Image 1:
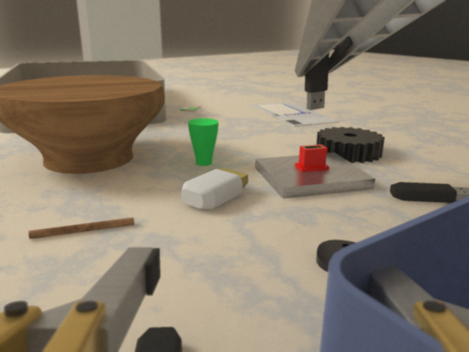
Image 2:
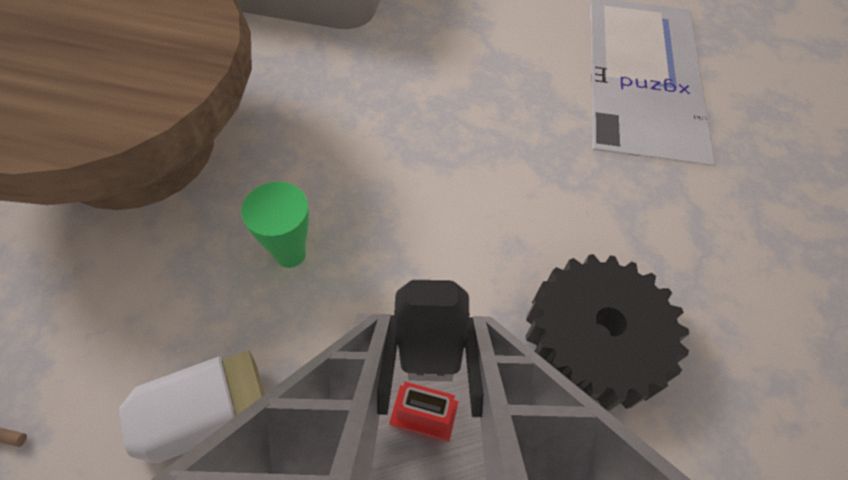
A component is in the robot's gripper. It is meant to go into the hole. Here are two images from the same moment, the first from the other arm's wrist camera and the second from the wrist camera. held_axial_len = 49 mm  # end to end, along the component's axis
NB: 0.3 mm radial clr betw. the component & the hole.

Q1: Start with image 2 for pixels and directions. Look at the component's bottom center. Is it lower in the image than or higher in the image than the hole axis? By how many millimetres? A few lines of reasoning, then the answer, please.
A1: Bottom at (430, 373), hole at (426, 402)
Gap along the axis ≈ 27.1 mm
Pushed straight in, it lands at (425, 399)
Its miss has a component of 2.9 px up in the image
Scale that way ≈ 3.22 px/mm
Offset = 2.9 / 3.22 = 0.9 mm
Answer: 0.9 mm higher

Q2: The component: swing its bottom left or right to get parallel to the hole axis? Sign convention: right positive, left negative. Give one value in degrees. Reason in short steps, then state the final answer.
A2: Bottom at (430, 373)
30 mm back along its center line: (431, 330)
If it were straight, that would be at (437, 332)
The difference has a component of 6.3 px left
At about 4.48 px/mm, that's 6.3 / 4.48 = 1.4 mm
Its top leans asin(1.4 / 30) = 3° that way, so its bottom points right
Answer: -3

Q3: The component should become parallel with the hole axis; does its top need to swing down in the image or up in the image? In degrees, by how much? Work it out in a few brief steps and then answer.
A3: Bottom at (430, 373)
30 mm back along its center line: (431, 330)
If it were straight, that would be at (437, 332)
The difference has a component of 1.8 px up in the image
At about 4.23 px/mm, that's 1.8 / 4.23 = 0.4 mm
Its top leans asin(0.4 / 30) = 1° that way, so its bottom points down in the image
Answer: 1 deg down

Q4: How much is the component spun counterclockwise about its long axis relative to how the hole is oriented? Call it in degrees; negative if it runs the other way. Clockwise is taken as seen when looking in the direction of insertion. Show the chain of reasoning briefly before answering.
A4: Across its bottom, its midline runs from (408, 372) to (452, 373)
Matched to the hole, that would run from (409, 367) to (452, 378)
So it's rolled about 13° counterclockwise
Answer: 13
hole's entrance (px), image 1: (313, 147)
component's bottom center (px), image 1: (315, 108)
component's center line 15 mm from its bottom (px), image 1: (316, 86)
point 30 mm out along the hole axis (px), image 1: (316, 104)
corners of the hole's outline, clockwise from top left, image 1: (303, 146), (320, 145), (323, 147), (306, 148)
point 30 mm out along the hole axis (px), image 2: (431, 373)
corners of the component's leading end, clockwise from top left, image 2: (408, 364), (452, 365), (452, 382), (408, 380)
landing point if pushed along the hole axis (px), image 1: (312, 146)

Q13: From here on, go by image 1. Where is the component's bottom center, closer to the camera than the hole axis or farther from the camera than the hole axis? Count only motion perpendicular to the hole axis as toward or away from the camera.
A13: farther

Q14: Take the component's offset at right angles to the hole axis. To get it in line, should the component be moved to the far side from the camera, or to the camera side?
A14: To the camera side, 0.6 mm.

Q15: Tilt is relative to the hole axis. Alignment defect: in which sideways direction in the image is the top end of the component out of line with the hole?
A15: Left

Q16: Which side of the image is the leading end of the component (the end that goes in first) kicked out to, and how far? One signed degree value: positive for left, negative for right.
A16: -3°
